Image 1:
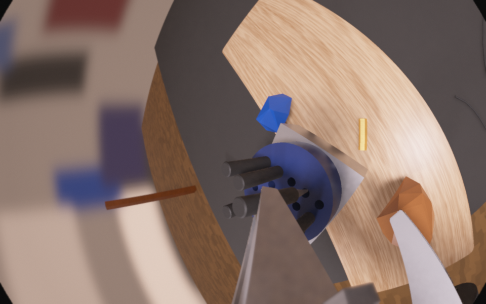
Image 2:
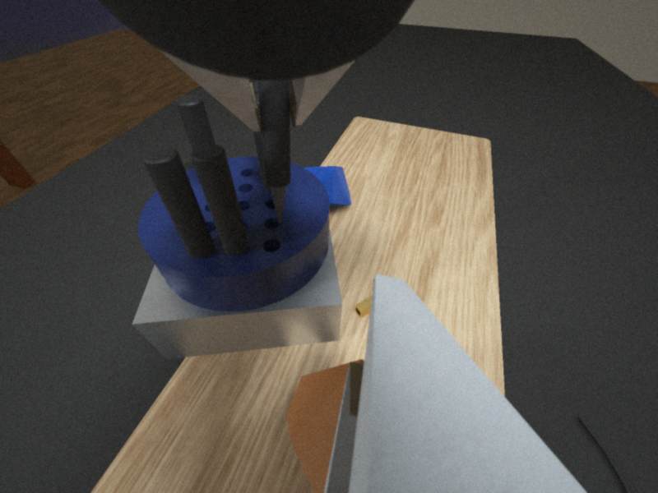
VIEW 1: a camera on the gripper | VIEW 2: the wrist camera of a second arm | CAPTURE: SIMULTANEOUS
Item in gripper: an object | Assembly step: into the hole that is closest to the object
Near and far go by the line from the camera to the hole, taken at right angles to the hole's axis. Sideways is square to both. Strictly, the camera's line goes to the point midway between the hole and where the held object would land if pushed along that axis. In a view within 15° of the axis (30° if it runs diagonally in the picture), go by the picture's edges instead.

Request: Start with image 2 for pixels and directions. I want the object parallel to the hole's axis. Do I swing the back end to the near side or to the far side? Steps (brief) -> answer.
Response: Tip at x=280, y=222
50 mm back along its center line: x=276, y=151
If it were straight, that would be at x=270, y=156
The difference has a component of 4.9 px to the far side
At about 0.91 px/mm, that's 4.9 / 0.91 = 5.4 mm
Its back end leans asin(5.4 / 50) = 6° that way, so its tip points to the near side
Answer: near side
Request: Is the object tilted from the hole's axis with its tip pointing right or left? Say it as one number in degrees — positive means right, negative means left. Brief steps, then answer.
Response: Tip at x=280, y=222
50 mm back along its center line: x=276, y=151
If it were straight, that would be at x=270, y=156
The difference has a component of 7.0 px right
At about 1.78 px/mm, that's 7.0 / 1.78 = 3.9 mm
Its back end leans asin(3.9 / 50) = 4° that way, so its tip points left
Answer: -4
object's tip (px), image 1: x=307, y=190
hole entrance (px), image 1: x=305, y=193
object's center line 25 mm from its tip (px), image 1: x=295, y=193
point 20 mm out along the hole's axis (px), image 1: x=296, y=198
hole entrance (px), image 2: x=272, y=223
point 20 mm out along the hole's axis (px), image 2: x=268, y=200
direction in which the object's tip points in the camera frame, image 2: [-0.08, 0.77, 0.63]
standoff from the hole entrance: 1.6 mm
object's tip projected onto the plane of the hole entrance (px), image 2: x=280, y=223
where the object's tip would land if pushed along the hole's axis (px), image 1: x=308, y=190
